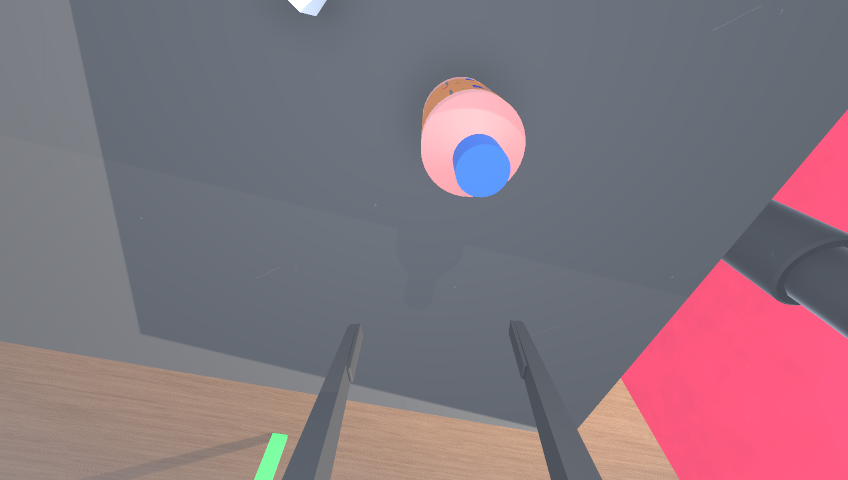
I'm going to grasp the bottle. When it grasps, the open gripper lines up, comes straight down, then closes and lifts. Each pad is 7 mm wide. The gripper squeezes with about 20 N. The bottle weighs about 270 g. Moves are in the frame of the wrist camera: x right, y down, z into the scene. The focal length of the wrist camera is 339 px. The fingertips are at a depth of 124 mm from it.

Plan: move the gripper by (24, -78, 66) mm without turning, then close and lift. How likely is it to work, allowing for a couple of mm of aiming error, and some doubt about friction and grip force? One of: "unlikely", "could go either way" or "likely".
likely

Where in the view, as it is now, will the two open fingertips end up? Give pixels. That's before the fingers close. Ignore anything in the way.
(426, 160) and (523, 156)

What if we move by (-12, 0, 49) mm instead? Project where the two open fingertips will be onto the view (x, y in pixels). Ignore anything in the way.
(355, 304) and (461, 302)

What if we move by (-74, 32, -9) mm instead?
(140, 430) and (296, 428)
